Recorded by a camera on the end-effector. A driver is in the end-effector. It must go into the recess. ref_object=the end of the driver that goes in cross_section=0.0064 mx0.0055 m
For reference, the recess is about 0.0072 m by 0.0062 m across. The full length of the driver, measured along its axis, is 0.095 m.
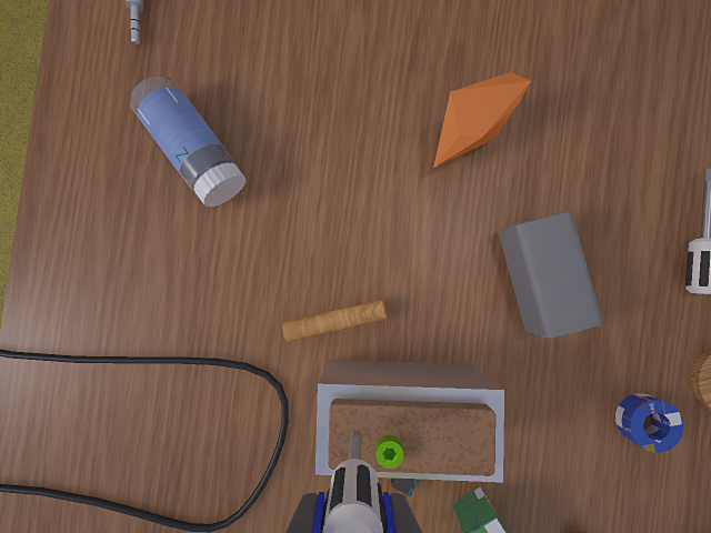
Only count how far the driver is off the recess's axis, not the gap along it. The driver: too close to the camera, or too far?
Too close
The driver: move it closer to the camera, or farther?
Farther
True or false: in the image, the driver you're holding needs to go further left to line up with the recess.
False
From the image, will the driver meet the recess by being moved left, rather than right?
No
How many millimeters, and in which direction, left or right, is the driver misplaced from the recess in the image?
17.9 mm, left
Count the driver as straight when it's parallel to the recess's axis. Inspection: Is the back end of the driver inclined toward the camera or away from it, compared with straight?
The back end is inclined 4° toward the camera.
